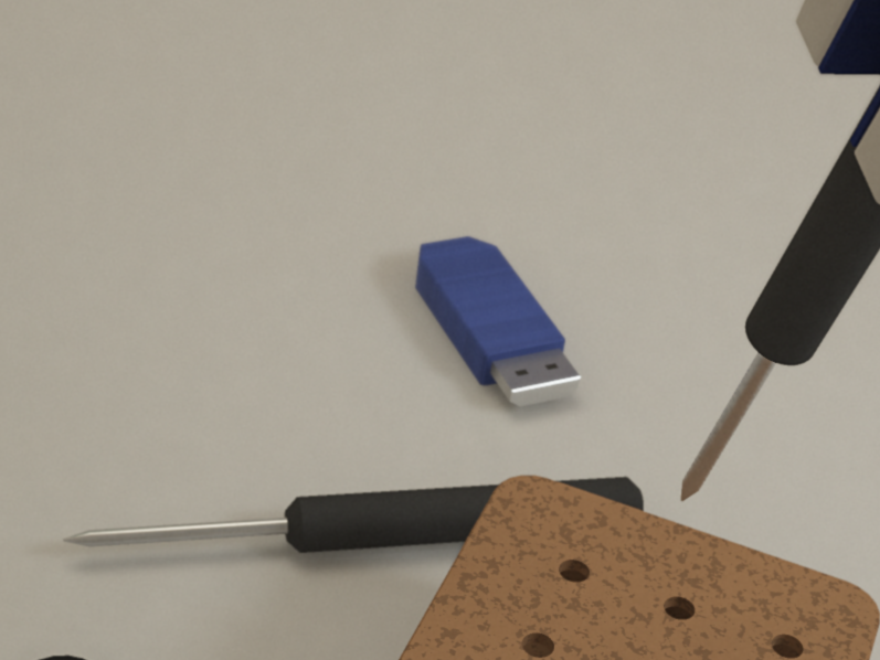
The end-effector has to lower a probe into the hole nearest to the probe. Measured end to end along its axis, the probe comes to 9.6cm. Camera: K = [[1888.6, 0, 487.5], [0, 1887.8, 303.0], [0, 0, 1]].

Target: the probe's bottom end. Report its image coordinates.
(682, 500)

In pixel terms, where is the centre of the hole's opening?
(679, 608)

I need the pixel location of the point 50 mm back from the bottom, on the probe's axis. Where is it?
(819, 271)

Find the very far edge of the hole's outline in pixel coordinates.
(682, 597)

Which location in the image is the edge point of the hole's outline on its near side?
(676, 619)

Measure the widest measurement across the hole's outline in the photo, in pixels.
32 px

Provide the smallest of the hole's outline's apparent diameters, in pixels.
22 px

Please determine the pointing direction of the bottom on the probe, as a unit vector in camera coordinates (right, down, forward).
[-0.24, 0.61, 0.75]

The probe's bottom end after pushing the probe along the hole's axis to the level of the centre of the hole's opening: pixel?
(653, 613)

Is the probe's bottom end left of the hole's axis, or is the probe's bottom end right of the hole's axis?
left

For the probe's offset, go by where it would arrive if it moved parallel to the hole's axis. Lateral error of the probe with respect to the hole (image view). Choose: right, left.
Left

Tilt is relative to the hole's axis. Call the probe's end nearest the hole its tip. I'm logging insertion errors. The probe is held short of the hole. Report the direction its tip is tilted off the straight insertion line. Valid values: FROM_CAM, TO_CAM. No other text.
FROM_CAM

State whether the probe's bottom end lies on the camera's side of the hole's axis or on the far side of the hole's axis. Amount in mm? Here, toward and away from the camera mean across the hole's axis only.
camera's side, 2.5 mm

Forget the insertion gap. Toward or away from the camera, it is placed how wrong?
Too much toward the camera

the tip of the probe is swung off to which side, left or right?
left

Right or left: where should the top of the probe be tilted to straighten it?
left
